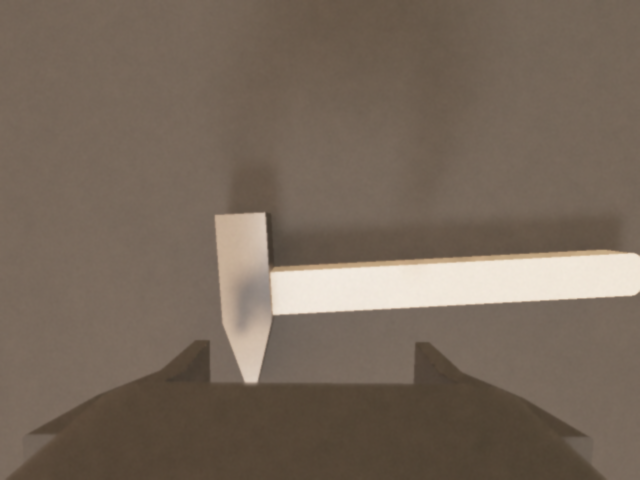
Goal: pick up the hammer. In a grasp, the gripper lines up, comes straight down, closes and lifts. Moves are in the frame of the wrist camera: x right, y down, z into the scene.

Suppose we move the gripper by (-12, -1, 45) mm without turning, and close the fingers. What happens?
It's held firmly, and lifts cleanly.

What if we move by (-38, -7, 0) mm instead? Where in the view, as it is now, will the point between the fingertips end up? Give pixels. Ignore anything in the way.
(209, 349)

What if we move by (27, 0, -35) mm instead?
(411, 417)

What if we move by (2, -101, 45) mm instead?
(318, 131)
